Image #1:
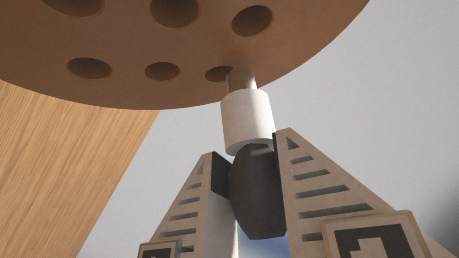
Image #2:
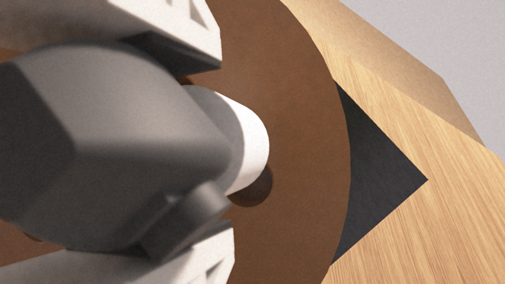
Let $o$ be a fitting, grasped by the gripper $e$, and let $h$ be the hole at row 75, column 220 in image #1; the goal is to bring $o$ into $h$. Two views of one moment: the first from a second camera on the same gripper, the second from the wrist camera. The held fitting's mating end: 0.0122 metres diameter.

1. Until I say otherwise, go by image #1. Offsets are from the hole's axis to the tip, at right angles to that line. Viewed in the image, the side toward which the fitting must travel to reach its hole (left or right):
Left
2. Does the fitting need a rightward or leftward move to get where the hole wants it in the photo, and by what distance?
Leftward, 8.5 mm
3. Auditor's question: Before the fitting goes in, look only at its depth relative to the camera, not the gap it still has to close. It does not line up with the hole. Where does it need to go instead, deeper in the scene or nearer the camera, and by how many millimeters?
Deeper in the scene, 4.1 mm
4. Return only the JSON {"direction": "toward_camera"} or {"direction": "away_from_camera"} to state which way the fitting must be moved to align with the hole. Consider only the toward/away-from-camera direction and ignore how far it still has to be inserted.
{"direction": "away_from_camera"}
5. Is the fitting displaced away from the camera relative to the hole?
No
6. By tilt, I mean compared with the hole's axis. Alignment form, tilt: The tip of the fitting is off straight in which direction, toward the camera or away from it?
The tip is off straight by 8° away from the camera.
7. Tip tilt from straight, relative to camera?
8° away from the camera.
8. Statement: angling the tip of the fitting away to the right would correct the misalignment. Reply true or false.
false
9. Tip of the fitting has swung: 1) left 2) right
2
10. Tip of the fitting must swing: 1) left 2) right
1
